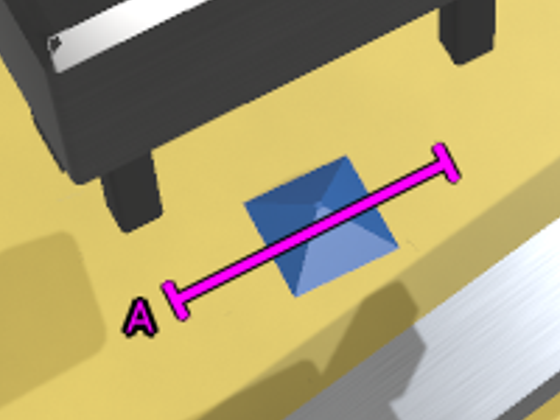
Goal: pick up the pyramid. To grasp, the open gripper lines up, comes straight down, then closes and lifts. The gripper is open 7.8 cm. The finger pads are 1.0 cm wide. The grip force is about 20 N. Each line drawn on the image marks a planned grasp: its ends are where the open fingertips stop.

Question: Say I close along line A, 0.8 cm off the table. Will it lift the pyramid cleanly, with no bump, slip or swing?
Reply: No
